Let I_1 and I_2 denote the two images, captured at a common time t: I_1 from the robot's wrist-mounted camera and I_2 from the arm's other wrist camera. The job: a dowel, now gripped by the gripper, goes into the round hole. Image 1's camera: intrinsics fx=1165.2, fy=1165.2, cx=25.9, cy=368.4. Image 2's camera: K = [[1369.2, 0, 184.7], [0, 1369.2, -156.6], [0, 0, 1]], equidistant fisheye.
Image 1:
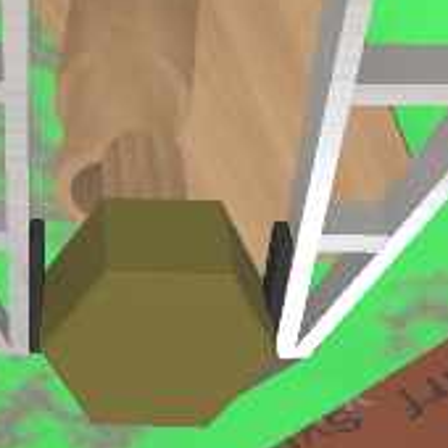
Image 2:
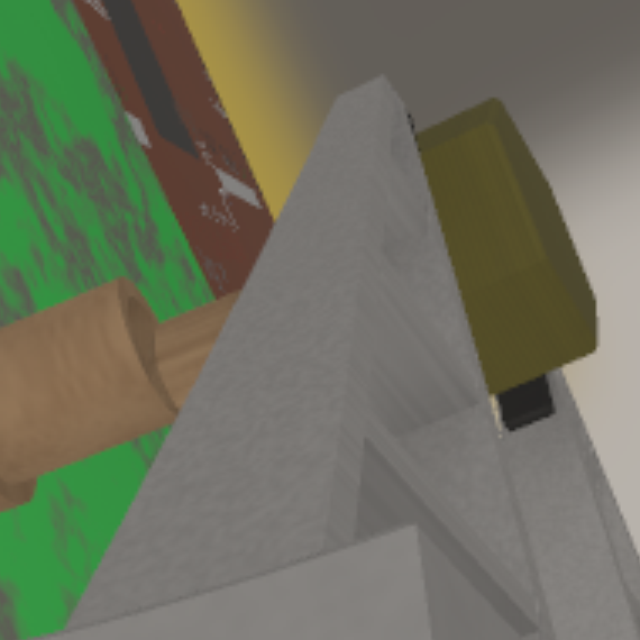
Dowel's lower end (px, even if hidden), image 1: (141, 155)
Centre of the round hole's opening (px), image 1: (111, 192)
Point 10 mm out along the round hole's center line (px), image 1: (104, 251)
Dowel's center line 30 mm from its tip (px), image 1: (156, 323)
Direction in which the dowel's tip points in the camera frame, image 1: [0.02, -0.69, 0.73]
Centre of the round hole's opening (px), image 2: (153, 347)
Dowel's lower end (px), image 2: (166, 378)
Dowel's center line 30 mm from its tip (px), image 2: (491, 244)
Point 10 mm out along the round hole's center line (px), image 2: (253, 304)
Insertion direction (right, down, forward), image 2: [-0.90, 0.44, 0.04]
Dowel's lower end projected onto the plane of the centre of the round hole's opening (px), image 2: (147, 386)
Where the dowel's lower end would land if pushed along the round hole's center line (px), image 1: (142, 145)

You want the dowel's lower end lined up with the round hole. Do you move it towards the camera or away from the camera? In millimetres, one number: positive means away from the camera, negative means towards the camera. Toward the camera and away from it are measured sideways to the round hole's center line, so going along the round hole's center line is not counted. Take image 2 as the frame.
8.1

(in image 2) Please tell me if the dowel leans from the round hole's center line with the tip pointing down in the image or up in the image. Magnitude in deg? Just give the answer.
Up, 2 degrees

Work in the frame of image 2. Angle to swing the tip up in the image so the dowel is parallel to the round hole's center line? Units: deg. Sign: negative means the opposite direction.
-2

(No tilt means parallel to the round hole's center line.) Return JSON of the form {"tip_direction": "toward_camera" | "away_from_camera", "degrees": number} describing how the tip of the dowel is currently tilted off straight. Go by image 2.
{"tip_direction": "away_from_camera", "degrees": 11}

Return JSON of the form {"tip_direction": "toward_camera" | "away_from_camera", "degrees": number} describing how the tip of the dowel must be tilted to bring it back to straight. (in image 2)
{"tip_direction": "toward_camera", "degrees": 11}
